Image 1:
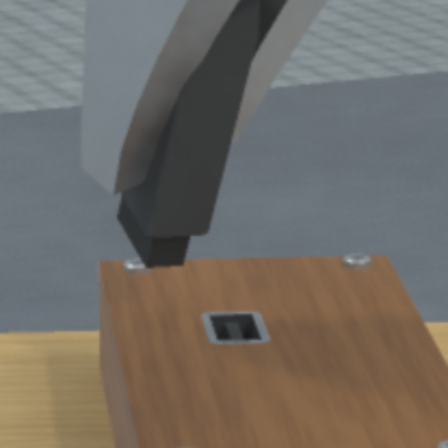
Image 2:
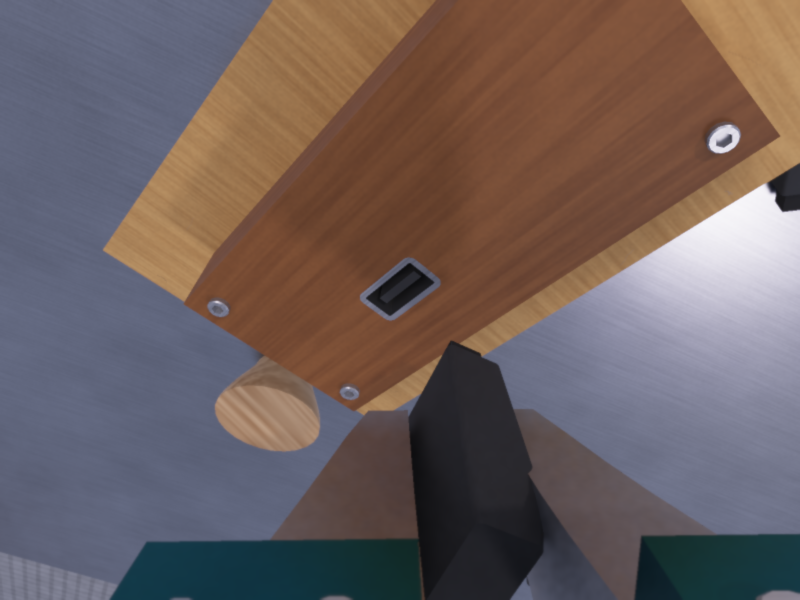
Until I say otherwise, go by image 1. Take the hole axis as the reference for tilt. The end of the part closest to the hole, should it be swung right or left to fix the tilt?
It should be swung right.
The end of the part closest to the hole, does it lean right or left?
It leans left.
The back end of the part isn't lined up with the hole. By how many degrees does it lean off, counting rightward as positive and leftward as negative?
+11°
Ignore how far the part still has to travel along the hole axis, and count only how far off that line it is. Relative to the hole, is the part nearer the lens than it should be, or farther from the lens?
Nearer
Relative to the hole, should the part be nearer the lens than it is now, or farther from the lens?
Farther
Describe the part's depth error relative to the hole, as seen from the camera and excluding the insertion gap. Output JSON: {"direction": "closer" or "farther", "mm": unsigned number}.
{"direction": "closer", "mm": 3.0}
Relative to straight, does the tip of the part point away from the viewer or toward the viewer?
away
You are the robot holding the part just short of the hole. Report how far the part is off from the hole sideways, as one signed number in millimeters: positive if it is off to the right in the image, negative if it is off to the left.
-12.2 mm
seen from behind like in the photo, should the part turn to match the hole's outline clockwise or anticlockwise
clockwise
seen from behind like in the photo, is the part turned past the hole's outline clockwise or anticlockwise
anticlockwise
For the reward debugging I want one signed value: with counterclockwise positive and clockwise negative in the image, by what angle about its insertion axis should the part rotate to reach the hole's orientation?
-18°
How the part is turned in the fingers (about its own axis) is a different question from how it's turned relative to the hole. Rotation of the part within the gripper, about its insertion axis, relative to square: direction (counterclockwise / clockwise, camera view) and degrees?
clockwise, 25°
